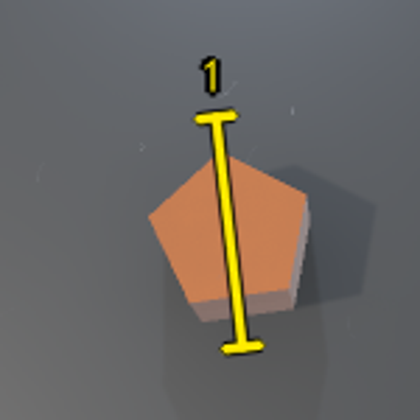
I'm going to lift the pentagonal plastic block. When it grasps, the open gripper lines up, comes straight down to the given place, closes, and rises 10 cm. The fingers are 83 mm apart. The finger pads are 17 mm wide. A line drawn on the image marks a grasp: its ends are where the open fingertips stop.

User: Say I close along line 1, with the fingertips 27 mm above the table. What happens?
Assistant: It's held firmly, and lifts cleanly.
